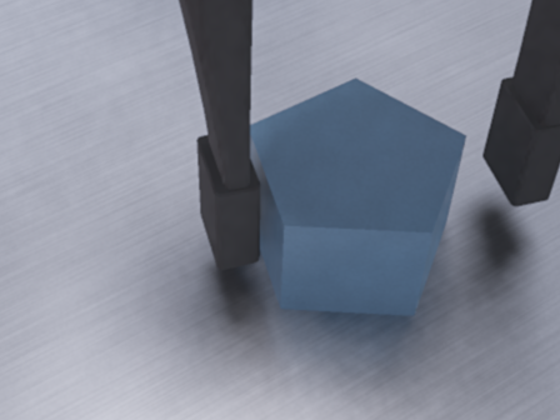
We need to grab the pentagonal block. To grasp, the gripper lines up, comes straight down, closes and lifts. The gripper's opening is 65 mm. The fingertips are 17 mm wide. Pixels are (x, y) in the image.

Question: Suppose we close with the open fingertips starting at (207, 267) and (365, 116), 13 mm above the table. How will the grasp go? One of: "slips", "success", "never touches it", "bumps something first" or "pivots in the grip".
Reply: success
